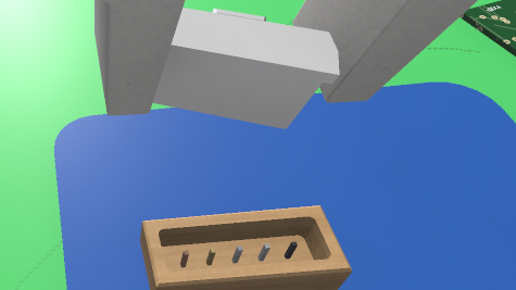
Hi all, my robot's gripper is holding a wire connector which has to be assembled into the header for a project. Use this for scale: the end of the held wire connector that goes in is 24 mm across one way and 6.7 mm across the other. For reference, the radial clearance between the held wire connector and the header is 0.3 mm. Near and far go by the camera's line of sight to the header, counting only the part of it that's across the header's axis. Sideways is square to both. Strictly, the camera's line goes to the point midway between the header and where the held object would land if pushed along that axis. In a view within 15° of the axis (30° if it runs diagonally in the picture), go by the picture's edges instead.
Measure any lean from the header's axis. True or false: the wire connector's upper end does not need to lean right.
true
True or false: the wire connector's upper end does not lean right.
false
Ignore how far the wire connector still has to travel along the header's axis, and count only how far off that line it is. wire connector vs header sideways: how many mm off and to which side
10.9 mm, left
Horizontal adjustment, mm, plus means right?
10.9 mm
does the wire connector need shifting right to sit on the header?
yes
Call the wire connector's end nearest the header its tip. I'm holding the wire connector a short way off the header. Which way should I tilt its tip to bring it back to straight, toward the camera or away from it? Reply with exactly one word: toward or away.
toward
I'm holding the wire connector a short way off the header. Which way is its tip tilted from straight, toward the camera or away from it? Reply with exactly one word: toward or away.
away
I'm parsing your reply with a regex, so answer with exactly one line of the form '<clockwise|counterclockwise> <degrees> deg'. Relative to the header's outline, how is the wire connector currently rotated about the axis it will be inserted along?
clockwise 18 deg
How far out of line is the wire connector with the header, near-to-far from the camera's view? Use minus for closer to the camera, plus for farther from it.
+15.6 mm
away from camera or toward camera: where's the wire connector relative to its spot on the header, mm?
away from camera, 15.6 mm
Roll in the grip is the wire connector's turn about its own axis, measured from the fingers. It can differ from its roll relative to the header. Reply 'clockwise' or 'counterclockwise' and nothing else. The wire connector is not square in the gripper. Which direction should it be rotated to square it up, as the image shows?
counterclockwise
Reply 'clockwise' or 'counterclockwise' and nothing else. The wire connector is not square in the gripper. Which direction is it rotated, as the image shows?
clockwise
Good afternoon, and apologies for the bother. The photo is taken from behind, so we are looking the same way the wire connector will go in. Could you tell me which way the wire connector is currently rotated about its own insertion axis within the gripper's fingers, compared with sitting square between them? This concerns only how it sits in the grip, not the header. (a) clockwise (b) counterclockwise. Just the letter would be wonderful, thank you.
a
